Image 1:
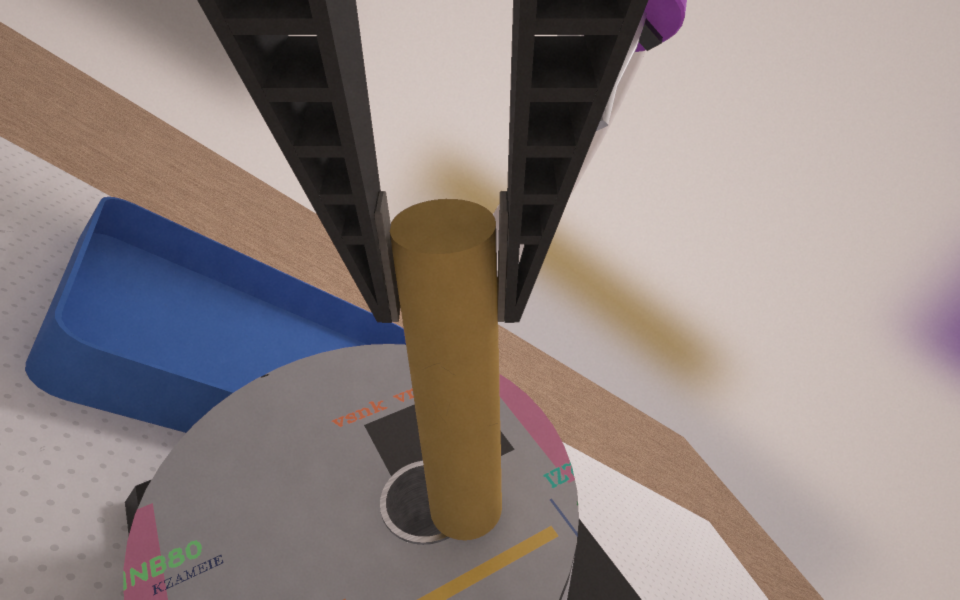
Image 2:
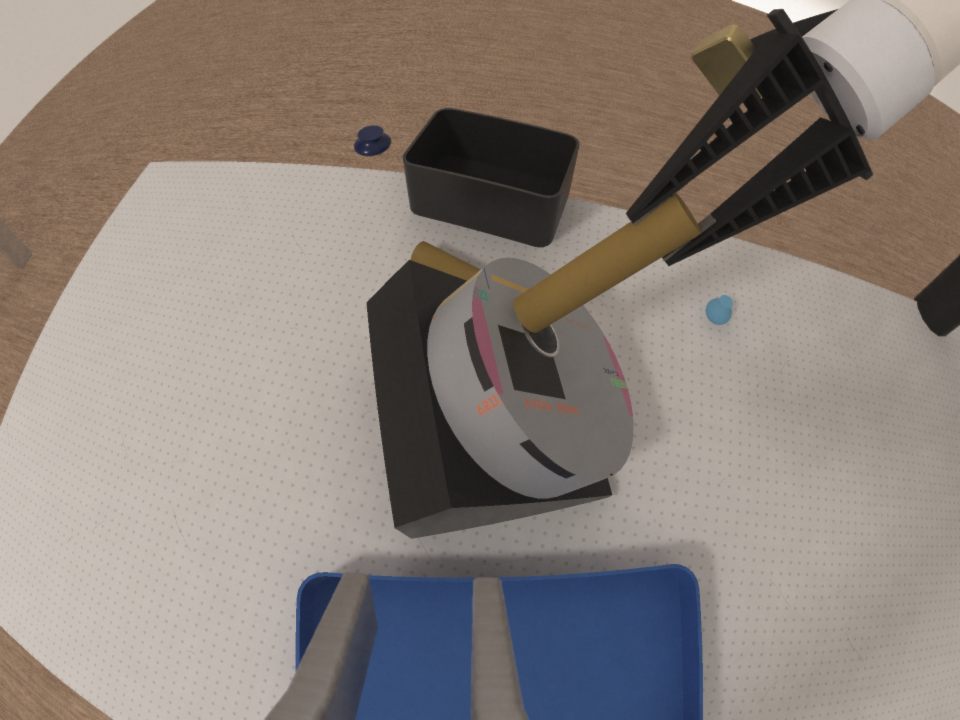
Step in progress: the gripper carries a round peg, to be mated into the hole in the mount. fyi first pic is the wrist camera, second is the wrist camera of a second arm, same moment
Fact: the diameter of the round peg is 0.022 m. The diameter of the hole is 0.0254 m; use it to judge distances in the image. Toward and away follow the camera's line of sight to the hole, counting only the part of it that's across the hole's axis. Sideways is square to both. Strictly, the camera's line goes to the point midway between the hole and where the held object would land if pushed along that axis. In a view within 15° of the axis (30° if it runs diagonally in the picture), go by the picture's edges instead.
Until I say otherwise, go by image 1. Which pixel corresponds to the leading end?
x=466, y=507
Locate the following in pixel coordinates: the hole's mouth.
x=426, y=498
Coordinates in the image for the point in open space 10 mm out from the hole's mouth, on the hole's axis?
x=425, y=479
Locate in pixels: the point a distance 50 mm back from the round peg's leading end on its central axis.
x=456, y=393
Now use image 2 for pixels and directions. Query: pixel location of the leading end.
x=527, y=314
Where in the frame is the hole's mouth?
x=541, y=332
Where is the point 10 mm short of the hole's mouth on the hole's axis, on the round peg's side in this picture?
x=555, y=323
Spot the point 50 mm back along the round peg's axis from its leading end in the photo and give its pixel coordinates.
x=602, y=267
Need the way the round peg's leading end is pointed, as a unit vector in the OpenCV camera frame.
[-0.69, 0.42, 0.59]
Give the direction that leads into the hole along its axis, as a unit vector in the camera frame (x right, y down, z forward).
[-0.67, 0.44, 0.60]
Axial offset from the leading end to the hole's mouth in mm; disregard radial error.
0.5 mm
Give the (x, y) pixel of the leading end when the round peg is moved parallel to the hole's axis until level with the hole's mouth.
x=526, y=315
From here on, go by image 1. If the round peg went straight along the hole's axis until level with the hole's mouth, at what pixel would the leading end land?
x=466, y=507
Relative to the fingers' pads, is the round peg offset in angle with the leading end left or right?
right
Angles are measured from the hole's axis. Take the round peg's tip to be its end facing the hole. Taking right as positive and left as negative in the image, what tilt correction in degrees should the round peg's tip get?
-2°
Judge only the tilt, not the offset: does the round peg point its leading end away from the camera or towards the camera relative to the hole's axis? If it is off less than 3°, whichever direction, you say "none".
none
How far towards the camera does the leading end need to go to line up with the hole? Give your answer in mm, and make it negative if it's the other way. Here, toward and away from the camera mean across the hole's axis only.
-4.4
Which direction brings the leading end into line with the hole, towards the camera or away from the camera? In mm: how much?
away, 4.4 mm
